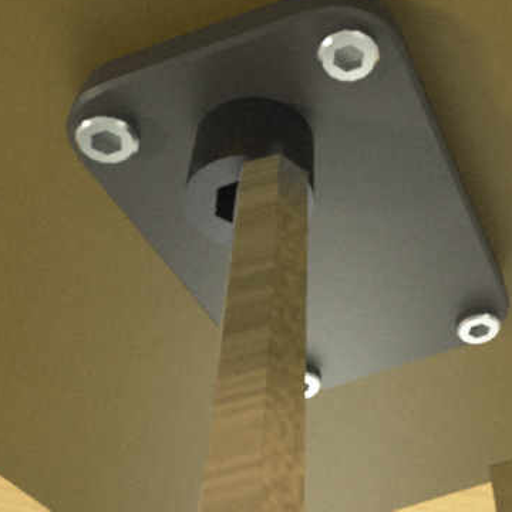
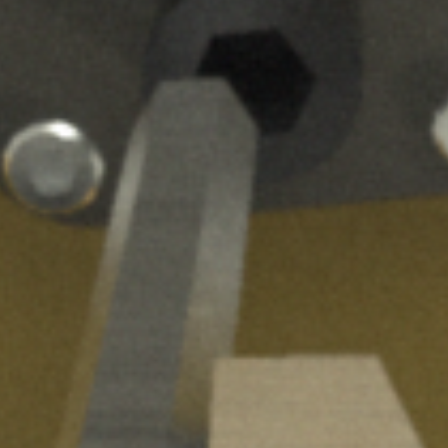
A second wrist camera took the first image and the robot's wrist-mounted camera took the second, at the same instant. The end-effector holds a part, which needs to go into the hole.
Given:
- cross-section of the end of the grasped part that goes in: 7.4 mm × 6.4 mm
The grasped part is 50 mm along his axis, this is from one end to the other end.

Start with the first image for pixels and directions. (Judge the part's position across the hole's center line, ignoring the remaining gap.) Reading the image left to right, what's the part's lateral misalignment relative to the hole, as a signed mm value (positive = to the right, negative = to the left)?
+2 mm
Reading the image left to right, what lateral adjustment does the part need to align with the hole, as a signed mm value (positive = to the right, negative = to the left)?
-2 mm
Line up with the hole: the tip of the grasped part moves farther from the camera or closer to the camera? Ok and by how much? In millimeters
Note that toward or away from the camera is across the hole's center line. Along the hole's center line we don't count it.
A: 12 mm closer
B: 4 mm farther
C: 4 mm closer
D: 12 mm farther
B
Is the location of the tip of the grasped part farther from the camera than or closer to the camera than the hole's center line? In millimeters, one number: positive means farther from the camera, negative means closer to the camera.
-4
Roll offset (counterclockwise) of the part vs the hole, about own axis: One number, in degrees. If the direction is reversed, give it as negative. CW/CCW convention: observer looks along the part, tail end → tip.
-5
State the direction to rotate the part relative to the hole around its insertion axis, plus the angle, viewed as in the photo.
counterclockwise, 5°
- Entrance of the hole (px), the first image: (249, 204)
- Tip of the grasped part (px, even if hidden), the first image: (272, 178)
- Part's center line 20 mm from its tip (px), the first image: (260, 349)
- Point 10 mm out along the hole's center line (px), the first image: (241, 280)
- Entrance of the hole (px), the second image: (252, 84)
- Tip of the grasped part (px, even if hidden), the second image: (195, 127)
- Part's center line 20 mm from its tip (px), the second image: (168, 281)
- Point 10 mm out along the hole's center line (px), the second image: (243, 152)
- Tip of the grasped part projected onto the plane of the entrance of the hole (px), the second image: (195, 126)
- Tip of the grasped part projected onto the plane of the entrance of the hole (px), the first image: (272, 177)
